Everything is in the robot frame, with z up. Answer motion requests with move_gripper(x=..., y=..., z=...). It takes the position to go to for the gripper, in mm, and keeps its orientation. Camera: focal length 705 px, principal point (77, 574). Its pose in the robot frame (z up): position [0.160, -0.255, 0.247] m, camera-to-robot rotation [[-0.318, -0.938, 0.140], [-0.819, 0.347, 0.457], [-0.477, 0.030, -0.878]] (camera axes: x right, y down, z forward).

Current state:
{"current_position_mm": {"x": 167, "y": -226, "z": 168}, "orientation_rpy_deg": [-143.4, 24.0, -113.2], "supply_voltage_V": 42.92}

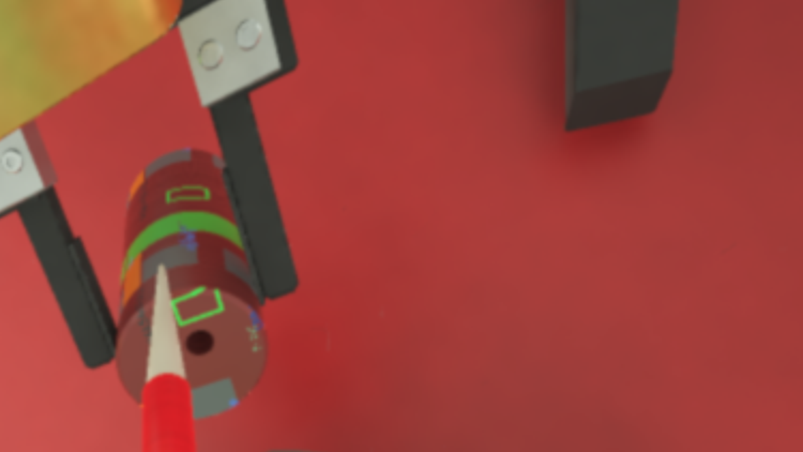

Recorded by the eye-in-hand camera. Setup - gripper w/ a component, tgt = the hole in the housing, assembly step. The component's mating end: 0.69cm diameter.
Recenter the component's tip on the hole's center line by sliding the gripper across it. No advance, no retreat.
move_gripper(x=151, y=-222, z=148)
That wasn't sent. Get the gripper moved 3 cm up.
move_gripper(x=167, y=-226, z=198)
